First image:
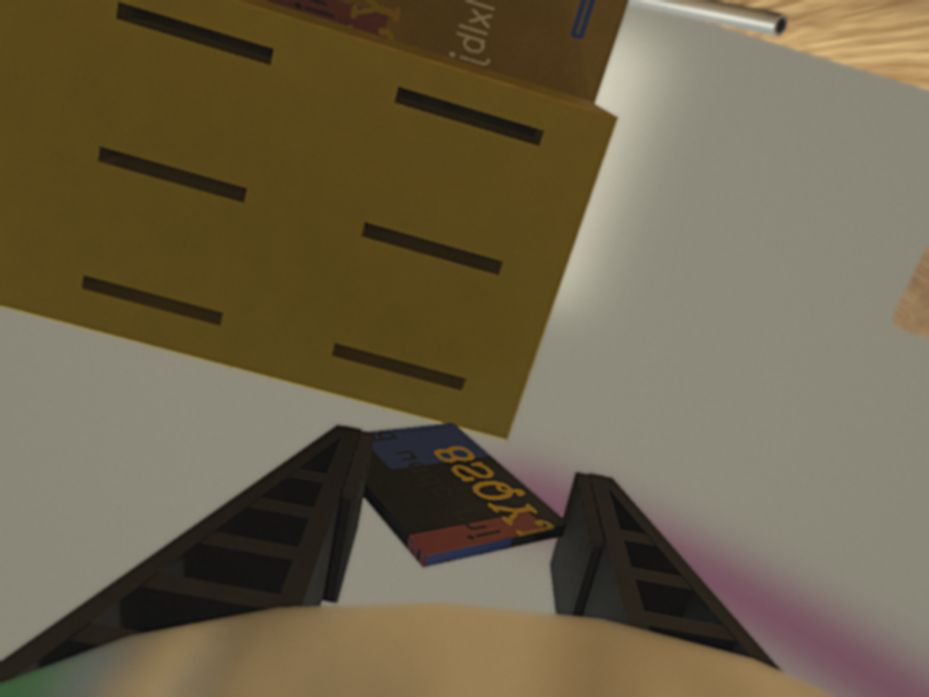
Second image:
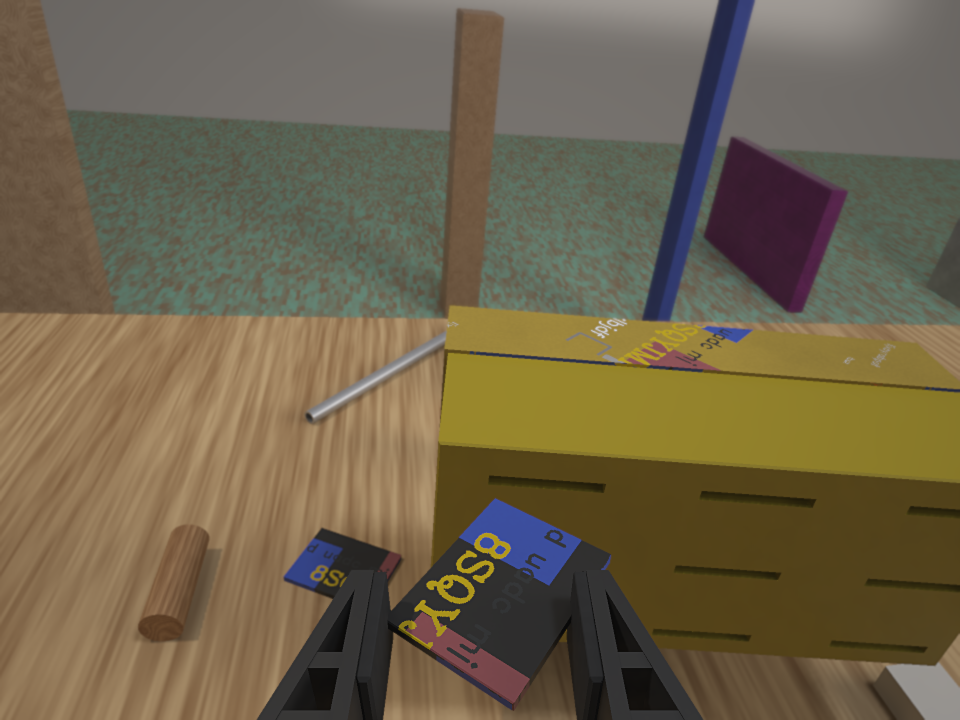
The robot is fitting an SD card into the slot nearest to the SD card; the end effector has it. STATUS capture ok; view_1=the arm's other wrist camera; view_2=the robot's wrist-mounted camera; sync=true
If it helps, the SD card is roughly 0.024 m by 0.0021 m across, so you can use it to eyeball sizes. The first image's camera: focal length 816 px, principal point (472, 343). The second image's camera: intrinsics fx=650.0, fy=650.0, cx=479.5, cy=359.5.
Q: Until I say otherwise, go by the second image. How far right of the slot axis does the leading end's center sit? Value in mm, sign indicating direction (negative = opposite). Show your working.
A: Leading end at (550, 528), slot at (546, 484)
Gap along the axis ≈ 16.9 mm
Pushed straight in, it lands at (544, 466)
Its miss has a component of 1.0 px left
Scale that way ≈ 4.85 px/mm
Offset = 1.0 / 4.85 = 0.2 mm
Final answer: -0.2

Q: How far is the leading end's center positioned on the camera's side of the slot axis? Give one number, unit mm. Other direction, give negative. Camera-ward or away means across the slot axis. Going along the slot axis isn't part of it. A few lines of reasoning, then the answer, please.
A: The second image: leading end at (550, 528), slot at (546, 484)
The first image: leading end at (390, 433), slot at (399, 367)
Let g be the gap along the axis, d the offset away from the second image's camera, and s the offset to the right in the second image
s ≈ -0.2 mm
In the second image it looks 7.9 mm out along the axis: 0.68 g + 0.74 d = 7.9
In the first image it looks 10.9 mm out along the axis: 0.39 g - 0.91 d + 0.16 s = 10.9
Solving: g = 16.8 mm, d = -4.8 mm
Final answer: 4.8

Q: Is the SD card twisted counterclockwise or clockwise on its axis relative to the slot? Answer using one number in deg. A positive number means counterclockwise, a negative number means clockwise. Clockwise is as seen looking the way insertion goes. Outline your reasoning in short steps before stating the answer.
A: Across its leading end, its midline runs from (495, 501) to (610, 557)
Matched to the slot, that would run from (495, 498) to (610, 561)
So it's rolled about 5° counterclockwise
Final answer: 5

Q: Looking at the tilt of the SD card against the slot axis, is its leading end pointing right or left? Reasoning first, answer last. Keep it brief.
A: Leading end at (550, 528)
30 mm back along its center line: (452, 652)
If it were straight, that would be at (566, 683)
The difference has a component of 111.9 px left
At about 6.77 px/mm, that's 111.9 / 6.77 = 16.5 mm
Its rear end leans asin(16.5 / 30) = 33° that way, so its leading end points right
Final answer: right

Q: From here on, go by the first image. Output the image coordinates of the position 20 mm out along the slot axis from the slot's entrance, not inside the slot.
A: (388, 415)

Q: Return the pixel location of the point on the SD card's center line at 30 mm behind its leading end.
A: (492, 536)

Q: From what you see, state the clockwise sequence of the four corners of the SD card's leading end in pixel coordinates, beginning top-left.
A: (323, 435), (452, 421), (450, 432), (321, 447)

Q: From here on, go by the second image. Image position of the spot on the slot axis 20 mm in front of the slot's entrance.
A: (554, 559)

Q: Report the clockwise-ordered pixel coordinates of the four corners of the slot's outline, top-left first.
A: (489, 475), (606, 483), (603, 493), (487, 484)

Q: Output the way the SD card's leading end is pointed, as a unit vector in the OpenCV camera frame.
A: [0.57, -0.45, 0.69]

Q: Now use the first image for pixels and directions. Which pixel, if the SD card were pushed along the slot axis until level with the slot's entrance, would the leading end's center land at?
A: (399, 391)

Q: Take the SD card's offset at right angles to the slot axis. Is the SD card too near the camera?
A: No

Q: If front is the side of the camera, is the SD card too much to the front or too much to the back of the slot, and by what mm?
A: Too much to the back, 4.7 mm.
